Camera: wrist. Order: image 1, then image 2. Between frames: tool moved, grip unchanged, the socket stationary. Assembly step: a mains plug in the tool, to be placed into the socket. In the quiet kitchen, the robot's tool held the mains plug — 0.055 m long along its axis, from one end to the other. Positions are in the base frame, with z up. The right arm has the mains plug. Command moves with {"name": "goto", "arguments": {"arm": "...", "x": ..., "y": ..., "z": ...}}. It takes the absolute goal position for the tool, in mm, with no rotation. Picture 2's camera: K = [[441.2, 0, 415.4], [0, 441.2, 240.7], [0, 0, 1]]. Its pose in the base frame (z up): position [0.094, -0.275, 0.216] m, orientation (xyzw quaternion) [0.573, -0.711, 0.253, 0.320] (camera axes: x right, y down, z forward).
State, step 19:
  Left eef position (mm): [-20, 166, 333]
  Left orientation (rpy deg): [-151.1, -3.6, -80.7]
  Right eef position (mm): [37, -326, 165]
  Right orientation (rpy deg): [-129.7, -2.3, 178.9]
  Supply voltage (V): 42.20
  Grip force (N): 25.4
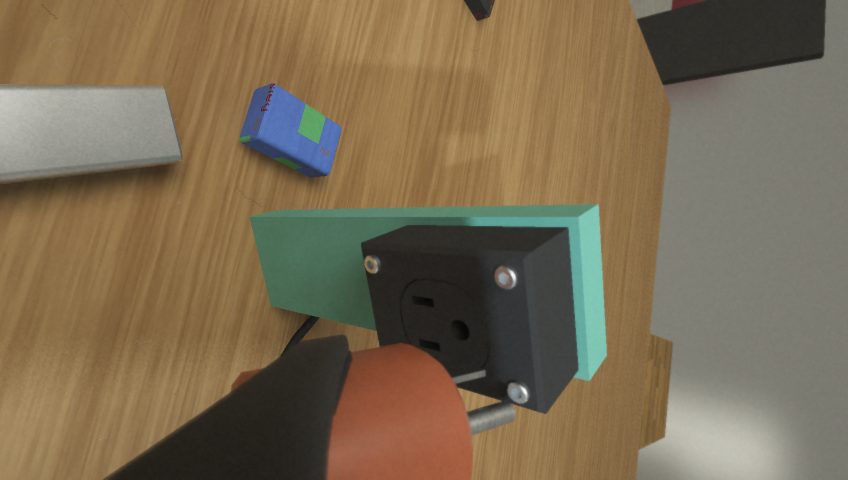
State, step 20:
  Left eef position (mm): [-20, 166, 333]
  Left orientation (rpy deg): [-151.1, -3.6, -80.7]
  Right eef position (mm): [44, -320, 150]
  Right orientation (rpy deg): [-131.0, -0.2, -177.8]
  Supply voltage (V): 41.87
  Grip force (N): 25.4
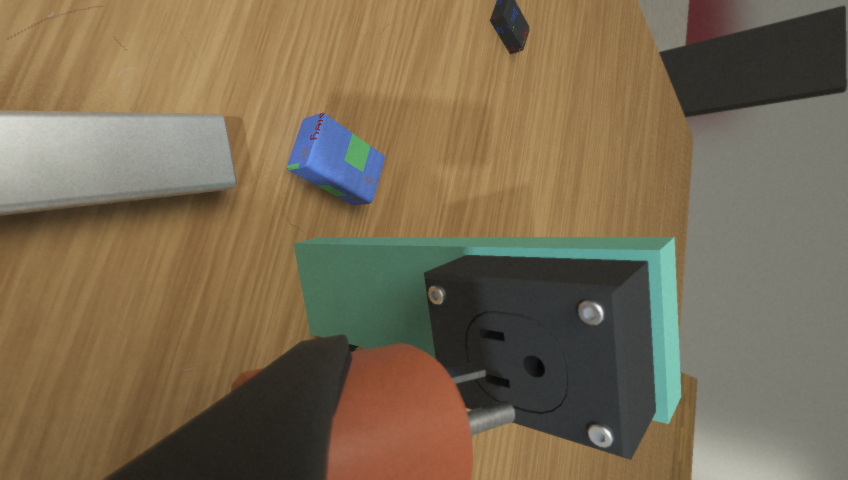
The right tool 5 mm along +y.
{"name": "goto", "arguments": {"arm": "right", "x": 44, "y": -315, "z": 150}}
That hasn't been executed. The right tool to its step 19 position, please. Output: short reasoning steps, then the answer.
Now at [44, -320, 150]
Move by [-7, -6, 15]
x: 44 - 7 = 37
y: -320 - 6 = -326
z: 150 + 15 = 165
=> {"name": "goto", "arguments": {"arm": "right", "x": 37, "y": -326, "z": 165}}
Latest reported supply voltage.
41.87 V
